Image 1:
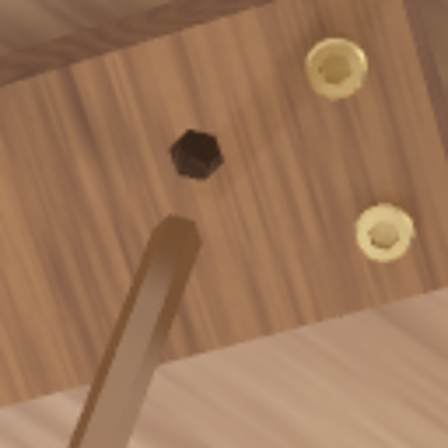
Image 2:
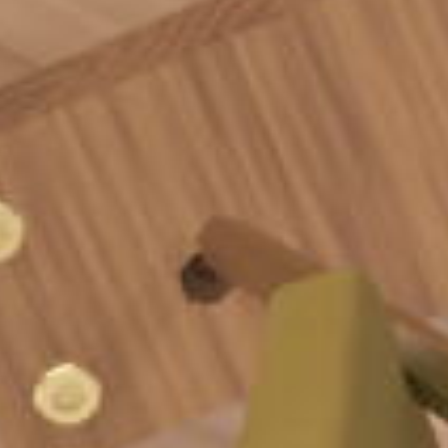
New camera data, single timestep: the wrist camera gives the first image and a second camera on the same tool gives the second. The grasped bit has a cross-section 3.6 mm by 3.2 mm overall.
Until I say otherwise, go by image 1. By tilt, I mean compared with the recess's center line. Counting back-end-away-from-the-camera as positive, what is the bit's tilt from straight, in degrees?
14 degrees
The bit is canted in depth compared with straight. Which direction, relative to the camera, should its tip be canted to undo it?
Away from the camera
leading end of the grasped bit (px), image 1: x=178, y=233
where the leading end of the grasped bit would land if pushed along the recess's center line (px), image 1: x=185, y=211
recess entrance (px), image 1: x=196, y=155
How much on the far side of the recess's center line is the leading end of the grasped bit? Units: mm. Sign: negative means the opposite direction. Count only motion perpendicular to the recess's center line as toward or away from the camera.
4
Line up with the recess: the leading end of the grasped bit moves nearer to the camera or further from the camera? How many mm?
nearer, 4 mm
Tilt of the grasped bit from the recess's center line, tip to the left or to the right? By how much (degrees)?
right, 1 degree
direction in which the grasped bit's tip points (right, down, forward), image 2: [-0.27, -0.17, 0.95]
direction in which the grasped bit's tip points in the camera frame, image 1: [0.27, -0.69, 0.67]
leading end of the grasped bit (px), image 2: x=222, y=242
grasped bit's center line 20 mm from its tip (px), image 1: x=116, y=397
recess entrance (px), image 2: x=207, y=278
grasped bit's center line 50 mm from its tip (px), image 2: x=411, y=356
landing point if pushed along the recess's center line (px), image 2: x=213, y=217
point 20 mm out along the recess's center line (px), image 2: x=245, y=396
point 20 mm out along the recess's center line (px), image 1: x=162, y=251
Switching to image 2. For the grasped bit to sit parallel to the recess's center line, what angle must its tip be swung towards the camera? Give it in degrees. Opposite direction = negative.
12
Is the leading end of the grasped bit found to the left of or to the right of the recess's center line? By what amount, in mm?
right, 2 mm
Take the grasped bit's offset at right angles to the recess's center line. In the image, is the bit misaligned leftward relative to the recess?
No
